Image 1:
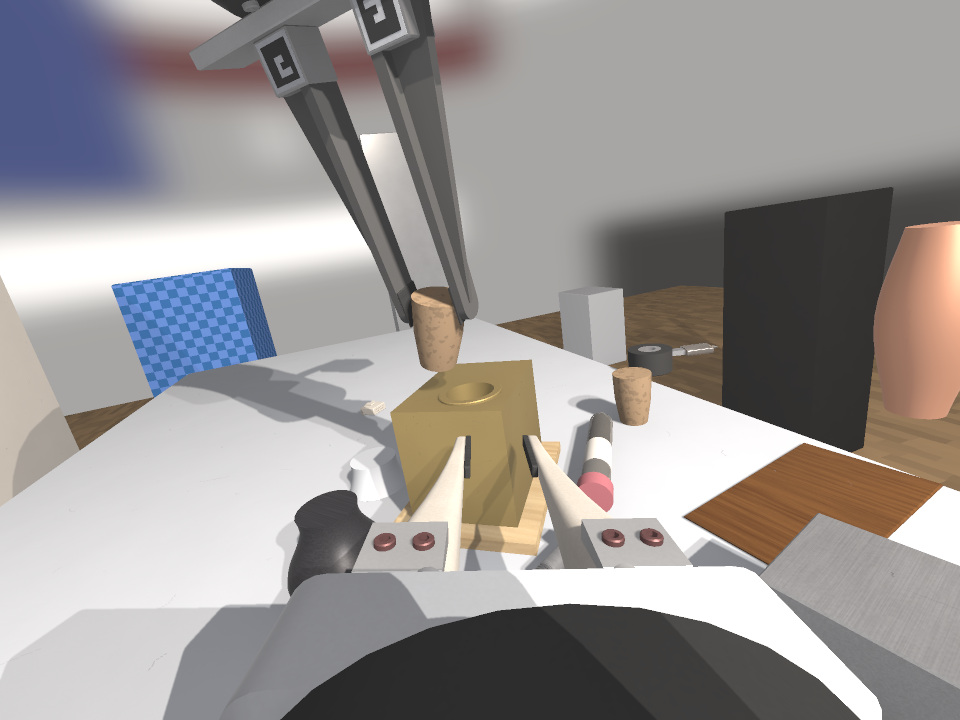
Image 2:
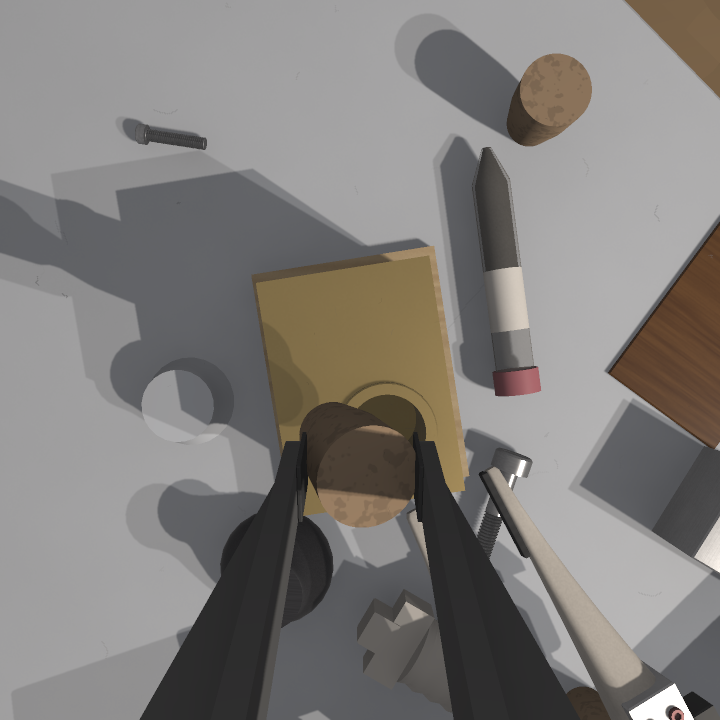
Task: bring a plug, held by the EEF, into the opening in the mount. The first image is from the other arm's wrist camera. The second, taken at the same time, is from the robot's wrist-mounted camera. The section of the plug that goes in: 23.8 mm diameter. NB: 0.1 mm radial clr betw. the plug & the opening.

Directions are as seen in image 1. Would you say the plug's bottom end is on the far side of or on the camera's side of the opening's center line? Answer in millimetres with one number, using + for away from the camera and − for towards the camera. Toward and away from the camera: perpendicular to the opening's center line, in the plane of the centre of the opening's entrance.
10.9

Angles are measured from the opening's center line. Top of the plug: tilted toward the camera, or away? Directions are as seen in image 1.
Toward

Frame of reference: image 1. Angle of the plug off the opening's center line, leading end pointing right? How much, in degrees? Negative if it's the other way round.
-10

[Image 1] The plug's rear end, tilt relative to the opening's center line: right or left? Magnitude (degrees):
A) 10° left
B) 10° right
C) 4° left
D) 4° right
B

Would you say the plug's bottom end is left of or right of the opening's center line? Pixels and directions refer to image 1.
left

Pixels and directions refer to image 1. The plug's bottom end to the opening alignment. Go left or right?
right

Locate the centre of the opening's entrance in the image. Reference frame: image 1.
[469, 390]

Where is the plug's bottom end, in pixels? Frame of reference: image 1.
[438, 361]

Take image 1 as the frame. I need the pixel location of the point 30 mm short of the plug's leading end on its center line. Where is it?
[438, 307]

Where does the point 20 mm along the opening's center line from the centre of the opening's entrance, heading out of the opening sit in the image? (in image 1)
[463, 351]

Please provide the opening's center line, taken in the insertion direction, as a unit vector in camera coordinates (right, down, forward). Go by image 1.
[0.15, 0.95, 0.26]

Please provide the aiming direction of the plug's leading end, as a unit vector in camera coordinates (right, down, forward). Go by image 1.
[-0.06, 0.86, 0.51]

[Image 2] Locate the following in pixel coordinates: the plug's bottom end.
[330, 433]

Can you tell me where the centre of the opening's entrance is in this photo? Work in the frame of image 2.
[387, 433]

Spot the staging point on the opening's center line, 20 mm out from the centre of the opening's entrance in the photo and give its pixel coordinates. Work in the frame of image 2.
[390, 444]

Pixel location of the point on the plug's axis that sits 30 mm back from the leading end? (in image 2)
[362, 469]

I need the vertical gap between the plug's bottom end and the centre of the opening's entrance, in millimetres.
14.3 mm

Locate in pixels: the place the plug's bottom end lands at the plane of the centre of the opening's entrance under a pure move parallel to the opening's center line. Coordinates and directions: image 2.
[333, 426]

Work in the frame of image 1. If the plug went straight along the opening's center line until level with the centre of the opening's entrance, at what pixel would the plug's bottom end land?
[443, 388]

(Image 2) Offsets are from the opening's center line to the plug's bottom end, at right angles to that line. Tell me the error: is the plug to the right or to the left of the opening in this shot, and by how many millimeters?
To the left, 16.8 millimeters

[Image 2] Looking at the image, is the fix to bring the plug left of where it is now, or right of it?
The fix is to bring it right.
